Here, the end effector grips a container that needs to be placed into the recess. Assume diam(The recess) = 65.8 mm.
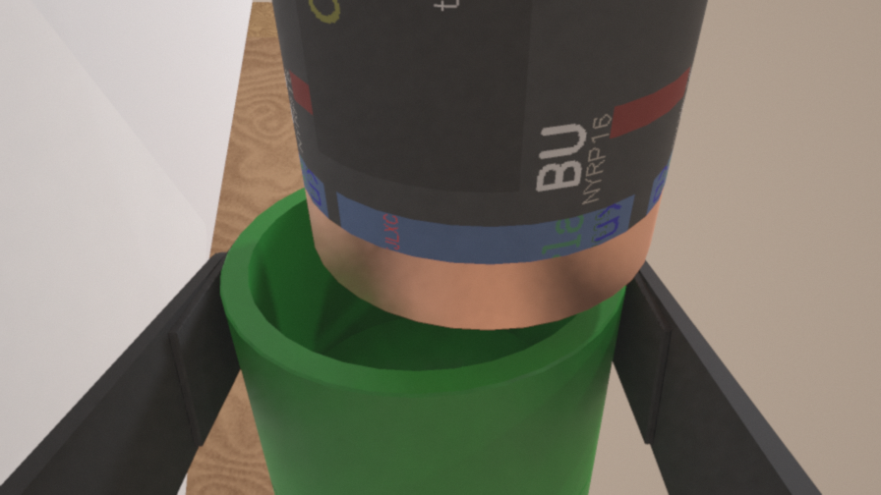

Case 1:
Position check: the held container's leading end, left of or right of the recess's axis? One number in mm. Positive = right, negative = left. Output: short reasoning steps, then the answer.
Leading end at (479, 220), recess at (423, 247)
Gap along the axis ≈ 9.0 mm
Pushed straight in, it lands at (478, 262)
Its miss has a component of 54.7 px right
Scale that way ≈ 5.31 px/mm
Offset = 54.7 / 5.31 = 10.3 mm
Answer: 10.3

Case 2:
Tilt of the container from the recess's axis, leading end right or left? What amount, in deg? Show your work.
Leading end at (479, 220)
30 mm back along its center line: (483, 55)
If it were straight, that would be at (482, 51)
The difference has a component of 0.5 px right
At about 6.7 px/mm, that's 0.5 / 6.7 = 0.1 mm
Its back end leans asin(0.1 / 30) = 0° that way
Answer: 0°

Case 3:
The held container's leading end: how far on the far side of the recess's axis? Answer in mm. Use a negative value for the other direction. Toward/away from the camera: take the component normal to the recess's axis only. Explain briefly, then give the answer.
Leading end at (479, 220), recess at (423, 247)
Gap along the axis ≈ 9.0 mm
Pushed straight in, it lands at (478, 262)
Its miss has a component of 14.9 px toward the camera
Scale that way ≈ 3.01 px/mm
Offset = 14.9 / 3.01 = 5.0 mm
Answer: -5.0

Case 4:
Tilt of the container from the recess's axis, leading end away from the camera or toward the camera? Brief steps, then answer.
If it were straight, the container would be seen about 58° from end-on
It's seen about 55° from end-on
Its back end leans 58 - 55 = 3° toward the camera, so its leading end points away from the camera
Answer: Away
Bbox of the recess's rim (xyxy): [249, 170, 598, 369]
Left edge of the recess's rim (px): (253, 250)
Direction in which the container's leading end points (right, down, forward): [0.02, 0.79, 0.61]
